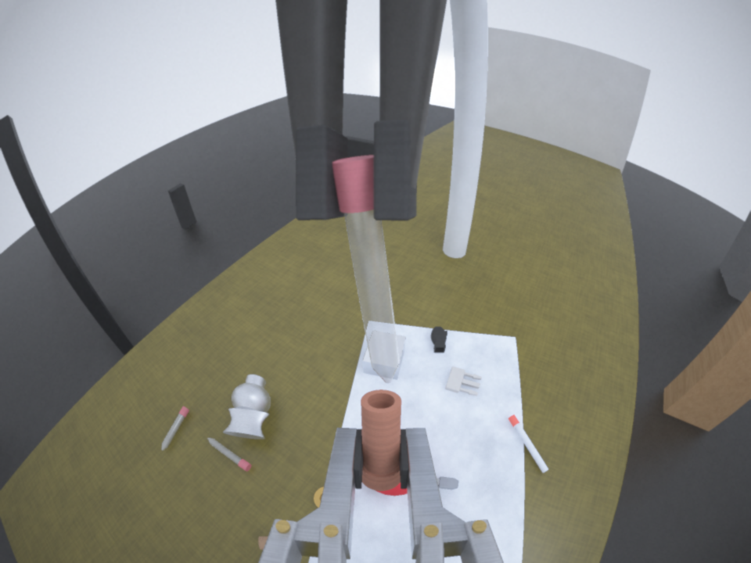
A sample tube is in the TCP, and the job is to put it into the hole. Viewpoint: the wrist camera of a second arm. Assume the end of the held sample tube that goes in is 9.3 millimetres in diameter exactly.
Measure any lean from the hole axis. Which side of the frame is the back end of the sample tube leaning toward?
Left

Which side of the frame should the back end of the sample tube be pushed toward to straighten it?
Right

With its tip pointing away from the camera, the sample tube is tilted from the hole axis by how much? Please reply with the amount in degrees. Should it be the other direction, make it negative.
12

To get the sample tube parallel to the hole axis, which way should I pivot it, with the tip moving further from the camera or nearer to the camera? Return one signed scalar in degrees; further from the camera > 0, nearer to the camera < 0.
-12

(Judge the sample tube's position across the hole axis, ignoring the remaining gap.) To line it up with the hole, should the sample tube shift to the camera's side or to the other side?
the other side

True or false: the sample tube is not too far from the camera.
True
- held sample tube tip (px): (388, 381)
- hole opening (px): (381, 400)
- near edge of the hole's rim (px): (380, 408)
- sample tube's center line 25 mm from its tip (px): (378, 322)
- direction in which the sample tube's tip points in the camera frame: [0.12, 0.89, 0.45]
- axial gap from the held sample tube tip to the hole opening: 11.1 mm
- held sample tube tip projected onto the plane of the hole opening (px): (387, 406)
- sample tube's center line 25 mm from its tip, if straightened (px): (388, 313)
